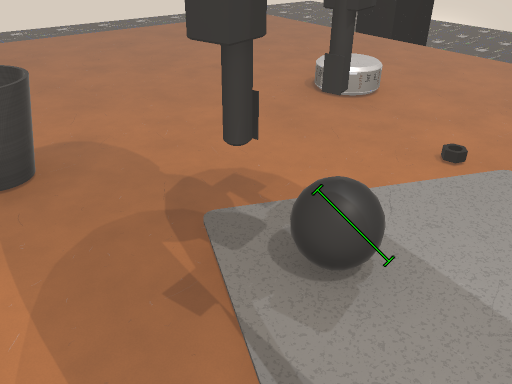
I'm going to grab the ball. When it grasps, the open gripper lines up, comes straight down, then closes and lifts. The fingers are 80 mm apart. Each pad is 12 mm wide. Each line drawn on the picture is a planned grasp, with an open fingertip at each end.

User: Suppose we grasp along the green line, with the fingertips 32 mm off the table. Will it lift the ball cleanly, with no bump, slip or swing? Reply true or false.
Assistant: true

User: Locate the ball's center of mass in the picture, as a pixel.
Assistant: [336, 223]
